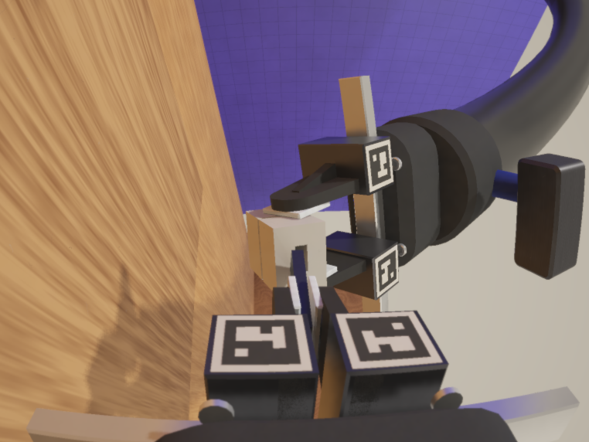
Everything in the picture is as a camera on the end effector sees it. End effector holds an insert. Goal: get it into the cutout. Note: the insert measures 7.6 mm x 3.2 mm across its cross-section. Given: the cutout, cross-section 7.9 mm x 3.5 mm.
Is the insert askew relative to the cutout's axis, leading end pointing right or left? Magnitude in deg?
right, 14°
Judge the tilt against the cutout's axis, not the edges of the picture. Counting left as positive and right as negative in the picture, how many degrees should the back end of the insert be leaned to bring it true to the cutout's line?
-14°
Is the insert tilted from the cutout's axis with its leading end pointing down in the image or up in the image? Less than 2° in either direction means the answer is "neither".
up
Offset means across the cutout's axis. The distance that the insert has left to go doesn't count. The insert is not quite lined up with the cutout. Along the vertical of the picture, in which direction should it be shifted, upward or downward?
Downward
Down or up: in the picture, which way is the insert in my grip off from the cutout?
up
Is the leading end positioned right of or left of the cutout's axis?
left
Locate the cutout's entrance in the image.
(301, 259)
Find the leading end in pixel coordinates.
(296, 258)
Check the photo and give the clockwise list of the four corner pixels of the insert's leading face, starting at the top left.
(292, 250), (301, 249), (299, 267), (291, 267)
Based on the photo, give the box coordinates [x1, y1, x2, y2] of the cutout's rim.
[295, 244, 307, 273]
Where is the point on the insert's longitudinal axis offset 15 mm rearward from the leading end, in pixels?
(300, 301)
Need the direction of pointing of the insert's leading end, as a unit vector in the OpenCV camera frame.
[-0.02, -0.71, 0.70]
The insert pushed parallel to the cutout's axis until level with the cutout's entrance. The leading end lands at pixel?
(293, 256)
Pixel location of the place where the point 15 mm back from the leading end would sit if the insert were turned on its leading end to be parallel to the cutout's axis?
(319, 275)
